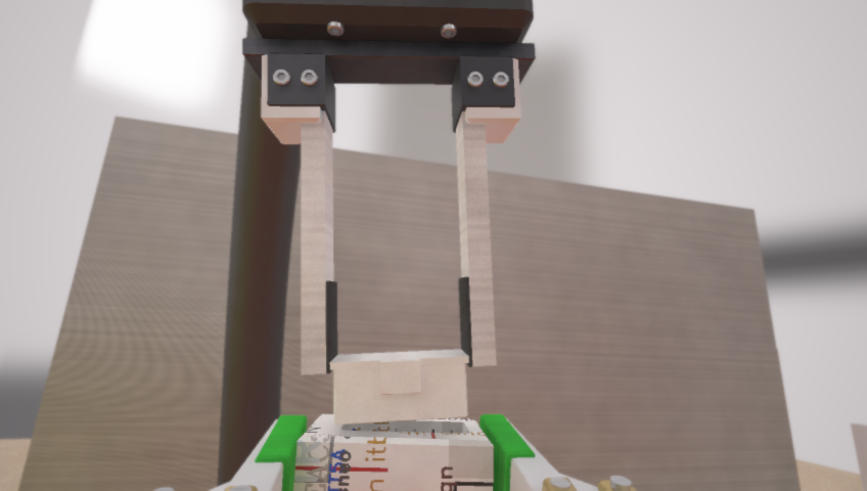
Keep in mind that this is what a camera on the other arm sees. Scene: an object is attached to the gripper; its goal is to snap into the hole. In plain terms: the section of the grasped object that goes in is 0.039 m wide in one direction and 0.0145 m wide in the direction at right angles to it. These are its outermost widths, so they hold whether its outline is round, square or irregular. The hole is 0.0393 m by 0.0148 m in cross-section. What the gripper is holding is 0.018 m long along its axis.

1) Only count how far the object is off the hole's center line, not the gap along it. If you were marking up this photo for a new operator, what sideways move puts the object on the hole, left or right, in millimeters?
Right, 2 mm
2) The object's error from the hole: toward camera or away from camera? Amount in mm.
Toward camera, 6 mm.
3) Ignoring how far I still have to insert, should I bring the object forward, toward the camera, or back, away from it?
I should bring it back.
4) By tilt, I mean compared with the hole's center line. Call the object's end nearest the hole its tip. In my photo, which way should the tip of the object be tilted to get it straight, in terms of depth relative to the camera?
Toward the camera
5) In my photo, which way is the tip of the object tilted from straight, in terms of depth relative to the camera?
Away from the camera
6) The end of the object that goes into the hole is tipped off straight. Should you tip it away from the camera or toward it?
toward
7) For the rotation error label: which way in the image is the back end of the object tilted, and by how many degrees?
Left, 4.4°
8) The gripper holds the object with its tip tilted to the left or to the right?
The tip is tilted to the right.
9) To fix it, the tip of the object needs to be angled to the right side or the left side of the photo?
It needs to be angled to the left side.
